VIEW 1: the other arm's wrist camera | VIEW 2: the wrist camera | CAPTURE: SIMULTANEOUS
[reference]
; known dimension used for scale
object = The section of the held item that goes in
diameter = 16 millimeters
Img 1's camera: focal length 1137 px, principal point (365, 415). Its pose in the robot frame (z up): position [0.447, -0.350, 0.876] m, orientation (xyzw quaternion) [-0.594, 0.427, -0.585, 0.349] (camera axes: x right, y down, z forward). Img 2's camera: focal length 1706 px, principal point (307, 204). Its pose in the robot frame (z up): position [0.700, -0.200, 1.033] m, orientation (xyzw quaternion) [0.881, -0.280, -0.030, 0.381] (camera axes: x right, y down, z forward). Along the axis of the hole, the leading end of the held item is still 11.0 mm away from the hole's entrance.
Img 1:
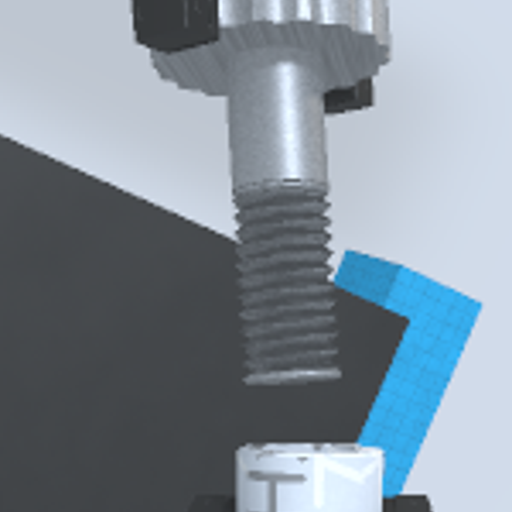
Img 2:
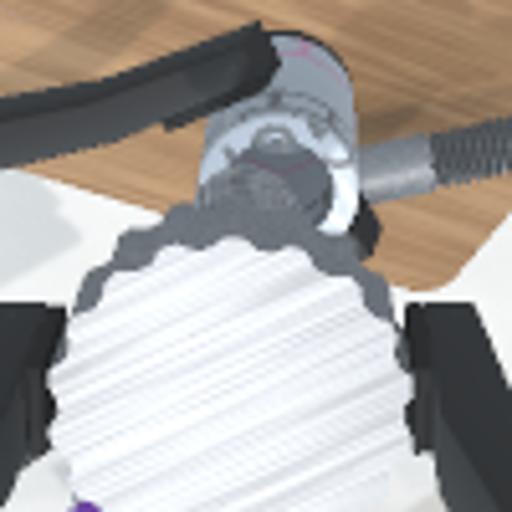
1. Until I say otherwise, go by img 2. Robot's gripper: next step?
Swing the held item's back end 6° further from the camera, pivoting on its tip. Shift the held item 4.4 mm to the right and 0.5 mm further from the camera. Then push it straight in.

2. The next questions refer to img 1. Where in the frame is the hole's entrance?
(310, 448)

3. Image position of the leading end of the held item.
(293, 381)

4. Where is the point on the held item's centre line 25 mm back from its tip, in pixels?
(283, 224)

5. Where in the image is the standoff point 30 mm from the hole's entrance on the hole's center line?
(313, 262)

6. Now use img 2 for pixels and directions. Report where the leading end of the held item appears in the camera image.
(245, 217)

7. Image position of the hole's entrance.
(278, 191)

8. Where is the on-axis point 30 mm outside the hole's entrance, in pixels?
(273, 282)

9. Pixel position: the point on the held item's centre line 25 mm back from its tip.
(241, 278)

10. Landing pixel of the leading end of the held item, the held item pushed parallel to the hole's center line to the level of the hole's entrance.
(248, 186)

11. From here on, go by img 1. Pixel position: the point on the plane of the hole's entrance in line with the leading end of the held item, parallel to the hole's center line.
(292, 449)
